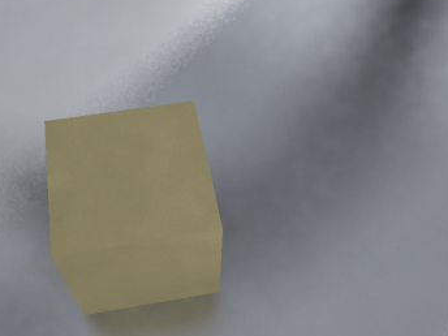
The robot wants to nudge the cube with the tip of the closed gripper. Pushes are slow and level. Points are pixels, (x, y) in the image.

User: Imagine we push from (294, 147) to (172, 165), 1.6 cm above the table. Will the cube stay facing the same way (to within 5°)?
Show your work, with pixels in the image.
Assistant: In the image, it goes mostly left.
The center of mass is at (137, 211). Projected to the push's height, it's at (139, 222).
The push's line passes above the center of mass.
Pushing left, above the center of mass, turns it counterclockwise.
Answer: No
